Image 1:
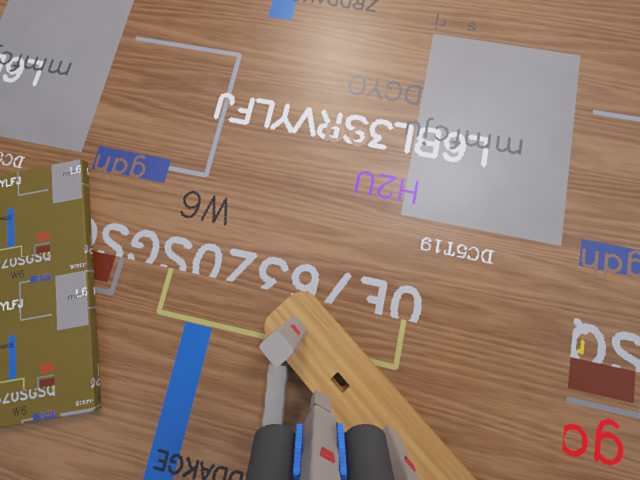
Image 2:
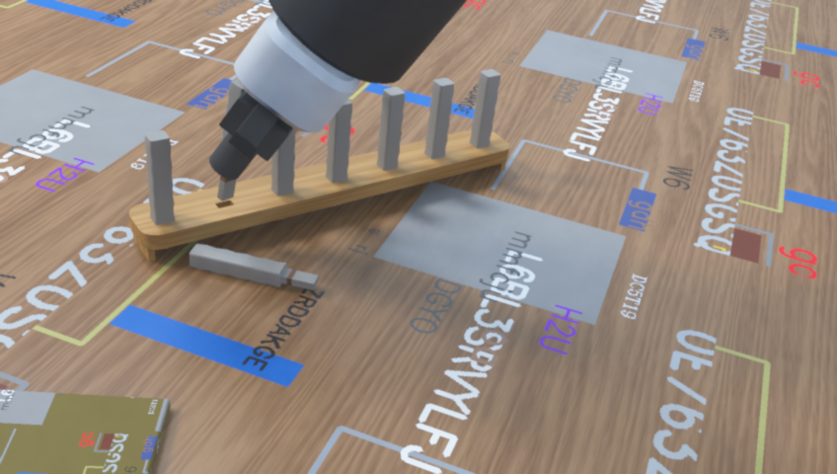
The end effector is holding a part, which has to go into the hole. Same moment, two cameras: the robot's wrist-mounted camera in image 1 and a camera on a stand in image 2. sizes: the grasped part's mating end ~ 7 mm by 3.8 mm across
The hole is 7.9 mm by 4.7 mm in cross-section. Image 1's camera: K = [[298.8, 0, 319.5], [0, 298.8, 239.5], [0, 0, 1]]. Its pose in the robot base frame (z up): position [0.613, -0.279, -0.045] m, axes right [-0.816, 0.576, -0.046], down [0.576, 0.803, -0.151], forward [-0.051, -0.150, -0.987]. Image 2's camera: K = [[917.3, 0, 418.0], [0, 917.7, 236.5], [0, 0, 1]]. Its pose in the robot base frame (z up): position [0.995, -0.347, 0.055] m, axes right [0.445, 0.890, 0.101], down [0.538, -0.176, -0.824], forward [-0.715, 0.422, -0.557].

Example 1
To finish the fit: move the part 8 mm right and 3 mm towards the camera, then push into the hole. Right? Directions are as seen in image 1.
Not yet. Swing the part's tail end 2° left and 8° towards the camera, pivoting on its tip. Twist it 18° clockwise, as seen from its tail end. Then make that move, and push it straight in.
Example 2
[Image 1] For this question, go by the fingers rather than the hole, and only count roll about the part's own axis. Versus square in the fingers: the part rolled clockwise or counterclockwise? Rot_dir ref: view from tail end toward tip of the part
Clockwise
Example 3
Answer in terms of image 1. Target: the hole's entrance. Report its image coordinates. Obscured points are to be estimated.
[340, 382]
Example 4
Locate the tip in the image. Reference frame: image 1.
[320, 397]
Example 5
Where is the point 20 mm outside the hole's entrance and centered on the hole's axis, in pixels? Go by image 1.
[341, 399]
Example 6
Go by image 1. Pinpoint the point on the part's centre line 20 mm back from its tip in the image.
[320, 428]
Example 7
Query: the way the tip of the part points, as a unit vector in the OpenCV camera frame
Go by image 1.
[0.01, 0.01, 1.00]
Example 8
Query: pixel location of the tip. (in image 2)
[225, 197]
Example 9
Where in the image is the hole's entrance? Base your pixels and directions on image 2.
[224, 204]
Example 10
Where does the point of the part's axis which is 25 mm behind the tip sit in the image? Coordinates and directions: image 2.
[232, 150]
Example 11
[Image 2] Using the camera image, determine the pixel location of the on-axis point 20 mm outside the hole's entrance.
[223, 167]
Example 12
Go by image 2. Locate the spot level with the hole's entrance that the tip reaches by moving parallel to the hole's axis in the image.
[225, 214]
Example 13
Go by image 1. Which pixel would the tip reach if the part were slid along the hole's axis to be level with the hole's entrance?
[321, 389]
